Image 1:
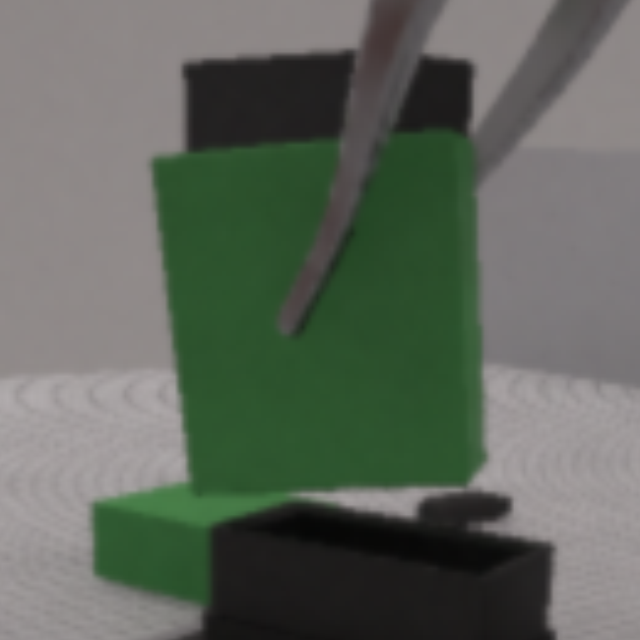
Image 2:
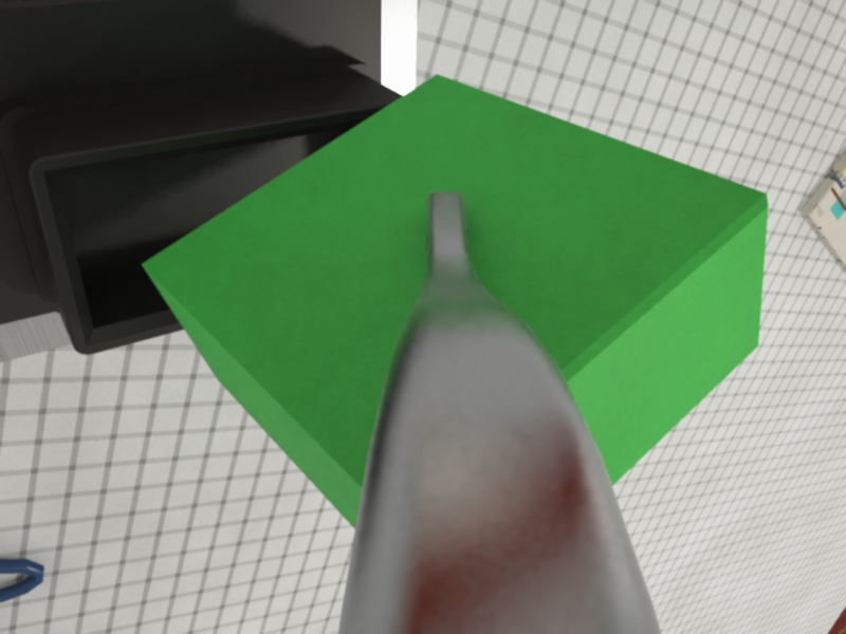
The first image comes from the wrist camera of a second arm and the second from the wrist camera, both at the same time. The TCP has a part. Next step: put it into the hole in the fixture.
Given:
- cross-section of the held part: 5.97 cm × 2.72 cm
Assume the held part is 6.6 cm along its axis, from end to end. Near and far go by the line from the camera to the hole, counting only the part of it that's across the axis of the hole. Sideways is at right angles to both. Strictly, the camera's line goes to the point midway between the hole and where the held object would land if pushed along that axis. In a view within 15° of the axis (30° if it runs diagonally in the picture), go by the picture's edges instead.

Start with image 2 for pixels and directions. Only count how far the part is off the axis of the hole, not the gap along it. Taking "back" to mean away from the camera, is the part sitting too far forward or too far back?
too far back
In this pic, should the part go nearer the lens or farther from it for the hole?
Nearer
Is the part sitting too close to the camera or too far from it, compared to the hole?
Too far
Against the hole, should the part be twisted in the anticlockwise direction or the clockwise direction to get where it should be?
clockwise
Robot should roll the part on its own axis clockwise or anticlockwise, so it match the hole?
clockwise
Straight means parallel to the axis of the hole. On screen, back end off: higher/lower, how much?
Higher, 6°
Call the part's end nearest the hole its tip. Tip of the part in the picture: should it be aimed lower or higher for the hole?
higher
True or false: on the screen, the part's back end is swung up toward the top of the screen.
True
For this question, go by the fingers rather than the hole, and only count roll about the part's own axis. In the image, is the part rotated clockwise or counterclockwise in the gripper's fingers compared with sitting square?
counterclockwise
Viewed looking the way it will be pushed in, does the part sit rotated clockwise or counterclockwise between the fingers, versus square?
counterclockwise
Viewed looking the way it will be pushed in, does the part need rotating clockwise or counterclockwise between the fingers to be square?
clockwise
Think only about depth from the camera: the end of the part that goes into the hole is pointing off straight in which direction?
Toward the camera
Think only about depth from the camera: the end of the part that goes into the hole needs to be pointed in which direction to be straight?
Away from the camera
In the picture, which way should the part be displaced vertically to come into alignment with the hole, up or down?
Down
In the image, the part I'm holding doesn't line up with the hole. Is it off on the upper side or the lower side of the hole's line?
upper
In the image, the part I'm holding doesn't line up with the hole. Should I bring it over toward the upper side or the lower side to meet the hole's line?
lower
